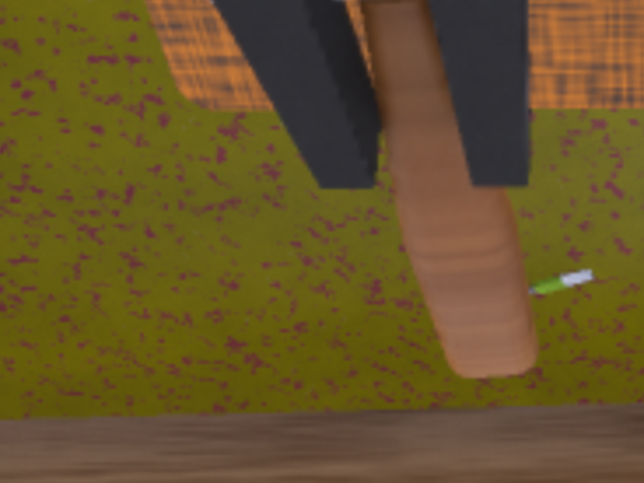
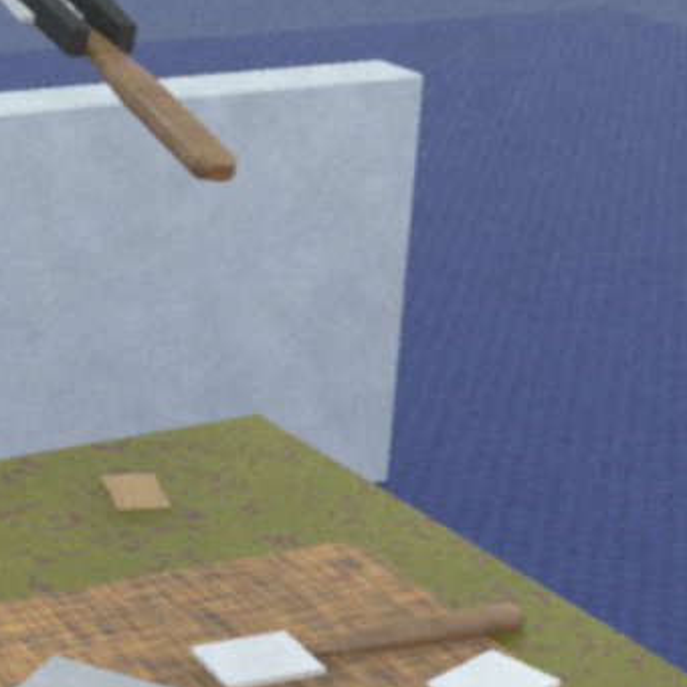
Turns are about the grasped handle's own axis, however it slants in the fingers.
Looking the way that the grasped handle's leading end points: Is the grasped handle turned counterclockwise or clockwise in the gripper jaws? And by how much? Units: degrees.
Counterclockwise, 4.7°

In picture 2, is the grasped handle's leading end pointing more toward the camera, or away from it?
Toward
